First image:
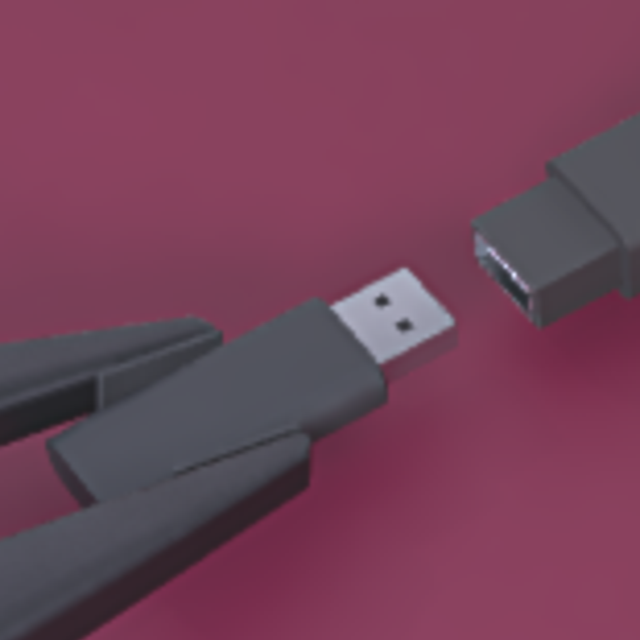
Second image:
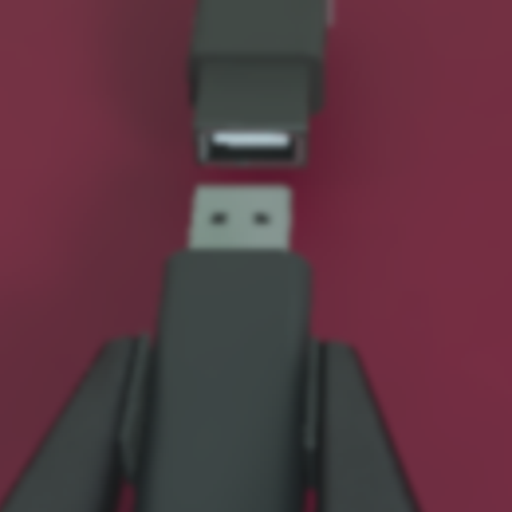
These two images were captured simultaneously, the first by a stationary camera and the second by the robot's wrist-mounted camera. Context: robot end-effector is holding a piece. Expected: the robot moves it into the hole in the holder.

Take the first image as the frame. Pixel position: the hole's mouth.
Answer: [504, 275]
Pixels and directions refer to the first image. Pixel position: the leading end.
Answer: [433, 306]
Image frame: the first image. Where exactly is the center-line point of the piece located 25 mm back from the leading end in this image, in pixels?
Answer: [265, 395]
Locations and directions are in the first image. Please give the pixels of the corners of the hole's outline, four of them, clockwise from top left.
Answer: [475, 231], [529, 291], [532, 319], [479, 260]
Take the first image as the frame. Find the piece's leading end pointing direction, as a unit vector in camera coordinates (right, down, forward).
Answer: [0.82, -0.51, 0.25]
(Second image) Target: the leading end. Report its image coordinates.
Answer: [244, 198]
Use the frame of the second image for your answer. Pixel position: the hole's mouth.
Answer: [250, 148]
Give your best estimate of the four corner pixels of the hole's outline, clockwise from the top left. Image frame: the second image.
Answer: [201, 133], [297, 135], [298, 163], [204, 161]
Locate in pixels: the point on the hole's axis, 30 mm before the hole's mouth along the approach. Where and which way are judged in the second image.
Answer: [235, 321]
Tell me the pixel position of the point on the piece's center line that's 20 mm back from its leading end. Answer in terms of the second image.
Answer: [234, 319]
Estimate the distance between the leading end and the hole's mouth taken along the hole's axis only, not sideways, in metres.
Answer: 0.0106
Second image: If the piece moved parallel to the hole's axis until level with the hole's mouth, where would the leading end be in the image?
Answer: [249, 142]
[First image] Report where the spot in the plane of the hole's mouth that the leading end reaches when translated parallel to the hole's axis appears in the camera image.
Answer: [502, 268]
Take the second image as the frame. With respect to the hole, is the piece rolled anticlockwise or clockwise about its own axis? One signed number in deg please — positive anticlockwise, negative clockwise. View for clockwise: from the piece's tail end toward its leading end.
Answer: 1
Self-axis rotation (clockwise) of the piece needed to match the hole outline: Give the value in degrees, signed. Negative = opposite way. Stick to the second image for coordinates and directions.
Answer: 1
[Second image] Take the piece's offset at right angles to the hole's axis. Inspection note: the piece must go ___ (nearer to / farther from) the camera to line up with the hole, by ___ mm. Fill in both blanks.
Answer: Farther from, 1.1 mm
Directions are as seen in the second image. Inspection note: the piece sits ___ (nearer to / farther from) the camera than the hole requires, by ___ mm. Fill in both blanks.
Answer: Nearer to, 1.1 mm
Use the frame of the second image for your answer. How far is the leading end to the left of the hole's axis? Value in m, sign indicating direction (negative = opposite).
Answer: 0.0002
